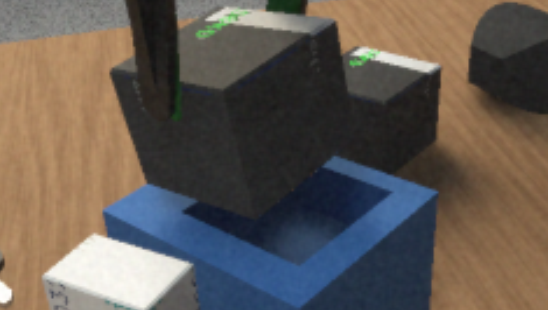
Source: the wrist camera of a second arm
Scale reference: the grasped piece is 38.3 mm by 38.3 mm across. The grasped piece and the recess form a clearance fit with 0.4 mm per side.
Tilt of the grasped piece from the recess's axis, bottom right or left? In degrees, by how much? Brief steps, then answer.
Bottom at [250, 163]
30 mm back along its center line: [223, 54]
If it were straight, that would be at [241, 52]
The difference has a component of 18.2 px left
At about 4.3 px/mm, that's 18.2 / 4.3 = 4.2 mm
Its back end leans asin(4.2 / 30) = 8° that way, so its bottom points right
=> Right, 8 degrees
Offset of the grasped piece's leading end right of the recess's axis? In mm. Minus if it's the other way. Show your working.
Bottom at [250, 163], recess at [287, 202]
Gap along the axis ≈ 11.1 mm
Pushed straight in, it lands at [253, 200]
Its miss has a component of 33.5 px left
Scale that way ≈ 3.85 px/mm
Offset = 33.5 / 3.85 = 8.7 mm
=> -8.7
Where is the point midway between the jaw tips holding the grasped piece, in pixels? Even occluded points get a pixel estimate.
[226, 76]
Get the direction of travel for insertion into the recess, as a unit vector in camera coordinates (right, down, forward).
[0.07, 0.83, 0.56]
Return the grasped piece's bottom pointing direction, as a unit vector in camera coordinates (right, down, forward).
[0.21, 0.81, 0.55]
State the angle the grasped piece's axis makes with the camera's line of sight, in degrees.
61 degrees
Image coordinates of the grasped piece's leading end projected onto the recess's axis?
[285, 164]
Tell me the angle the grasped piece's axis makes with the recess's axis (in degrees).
8 degrees
